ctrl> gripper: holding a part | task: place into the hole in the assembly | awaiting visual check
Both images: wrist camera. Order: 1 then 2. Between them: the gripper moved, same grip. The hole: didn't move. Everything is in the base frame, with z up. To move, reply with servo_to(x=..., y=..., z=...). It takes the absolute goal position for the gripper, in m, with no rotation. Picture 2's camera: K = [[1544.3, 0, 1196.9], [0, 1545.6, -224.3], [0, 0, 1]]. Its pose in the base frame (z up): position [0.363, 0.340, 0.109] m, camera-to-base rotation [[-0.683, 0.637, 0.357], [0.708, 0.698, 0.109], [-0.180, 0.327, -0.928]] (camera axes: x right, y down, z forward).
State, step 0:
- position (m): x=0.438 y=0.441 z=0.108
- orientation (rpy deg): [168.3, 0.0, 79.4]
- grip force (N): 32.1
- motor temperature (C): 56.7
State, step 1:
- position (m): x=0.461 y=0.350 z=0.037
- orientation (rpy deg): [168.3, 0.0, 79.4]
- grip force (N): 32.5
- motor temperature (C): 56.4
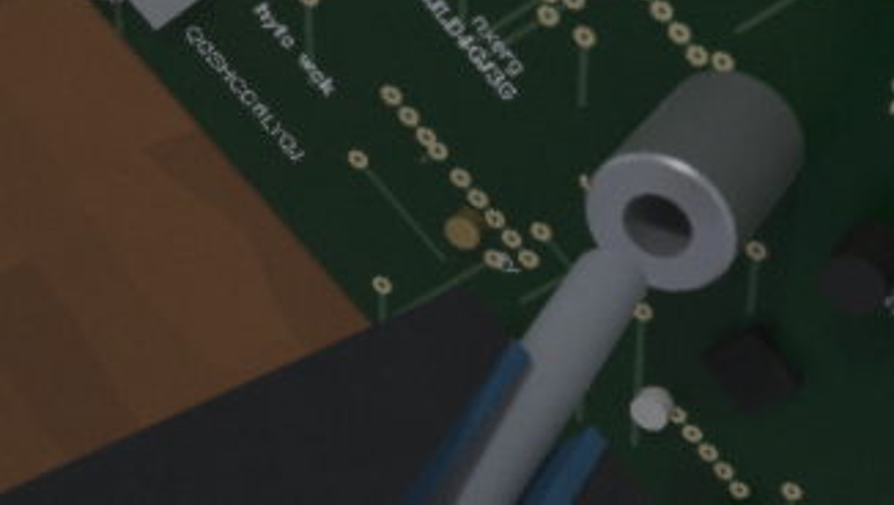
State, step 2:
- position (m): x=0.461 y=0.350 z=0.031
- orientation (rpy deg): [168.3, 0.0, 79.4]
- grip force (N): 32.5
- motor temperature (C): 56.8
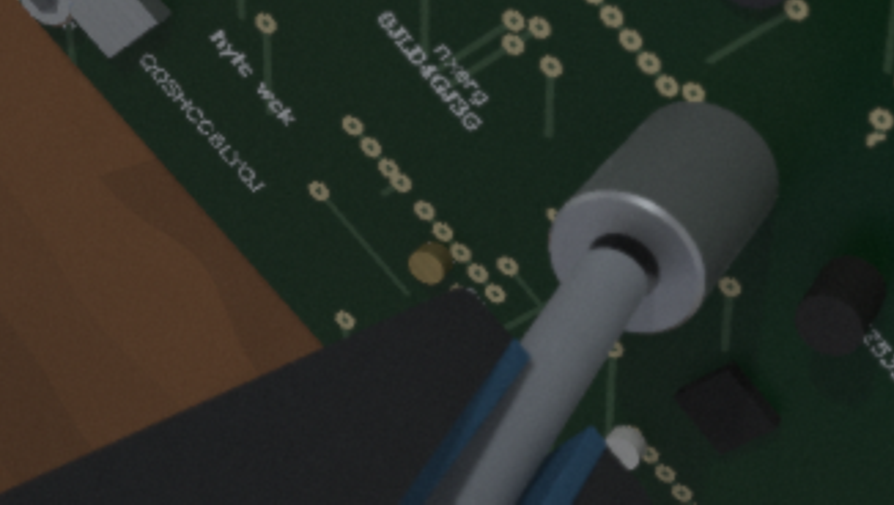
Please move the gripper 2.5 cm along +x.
servo_to(x=0.486, y=0.350, z=0.031)
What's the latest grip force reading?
32.5 N
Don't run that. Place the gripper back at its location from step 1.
servo_to(x=0.461, y=0.350, z=0.037)
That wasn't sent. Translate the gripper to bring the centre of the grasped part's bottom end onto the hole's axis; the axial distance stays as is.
servo_to(x=0.461, y=0.350, z=0.031)
